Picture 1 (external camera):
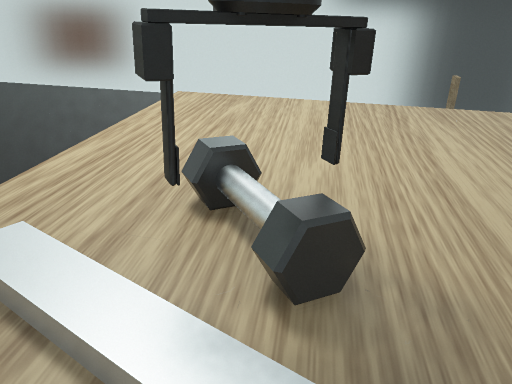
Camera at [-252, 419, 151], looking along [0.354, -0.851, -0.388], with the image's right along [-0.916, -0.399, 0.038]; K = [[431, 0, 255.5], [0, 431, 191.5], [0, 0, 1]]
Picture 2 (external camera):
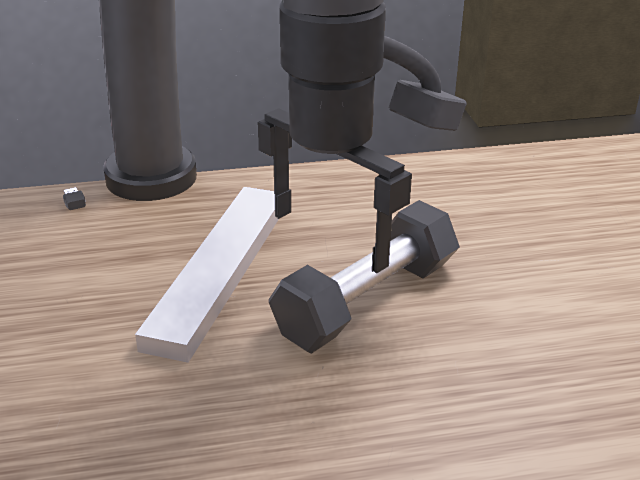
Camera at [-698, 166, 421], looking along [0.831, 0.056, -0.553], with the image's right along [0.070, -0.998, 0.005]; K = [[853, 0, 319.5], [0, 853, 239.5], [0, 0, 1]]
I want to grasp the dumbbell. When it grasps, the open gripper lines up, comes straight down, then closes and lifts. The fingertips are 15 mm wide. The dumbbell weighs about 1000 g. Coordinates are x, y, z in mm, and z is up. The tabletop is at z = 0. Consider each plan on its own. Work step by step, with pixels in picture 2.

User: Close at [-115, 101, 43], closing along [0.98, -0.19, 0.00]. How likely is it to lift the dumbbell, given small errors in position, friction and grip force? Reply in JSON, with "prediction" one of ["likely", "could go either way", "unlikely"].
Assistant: Open fingertips: [439, 270] and [456, 205]
Their height above the table: 43 mm
Way in: clear.
The fingers overlap it by 10 mm from their tips.
They meet a corner or a slope.
That's too steep for friction to hold.
Answer: {"prediction": "unlikely"}

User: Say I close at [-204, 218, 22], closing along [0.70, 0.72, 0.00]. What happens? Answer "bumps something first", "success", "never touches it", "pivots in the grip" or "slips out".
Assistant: Open fingertips: [253, 287] and [340, 350]
Their height above the table: 22 mm
Way in: clear.
The fingers overlap it by 31 mm from their tips.
Width at the pads: 61 mm
Once gripped, the pads press on it head-on.
Weight: about 1000 g
Center of mass: [368, 272], 79 mm horizontally from the middle of where it's gripped
That's more twist than the pads can resist.
Answer: pivots in the grip

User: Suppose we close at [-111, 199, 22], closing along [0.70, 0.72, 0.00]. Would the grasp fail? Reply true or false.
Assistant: Open fingertips: [289, 224] and [369, 275]
Their height above the table: 22 mm
Way in: a finger hits the dumbbell at [371, 258].
Answer: true

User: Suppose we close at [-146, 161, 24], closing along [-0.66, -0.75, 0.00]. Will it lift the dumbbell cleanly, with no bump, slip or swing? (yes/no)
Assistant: Open fingertips: [328, 249] and [420, 301]
Their height above the table: 24 mm
Way in: clear.
The fingers overlap it by 15 mm from their tips.
Width at the pads: 23 mm
Once gripped, the pads press on it head-on.
Weight: about 1000 g
Center of mass: [368, 272], 3 mm horizontally from the middle of where it's gripped
The pads can hold that.
Answer: yes
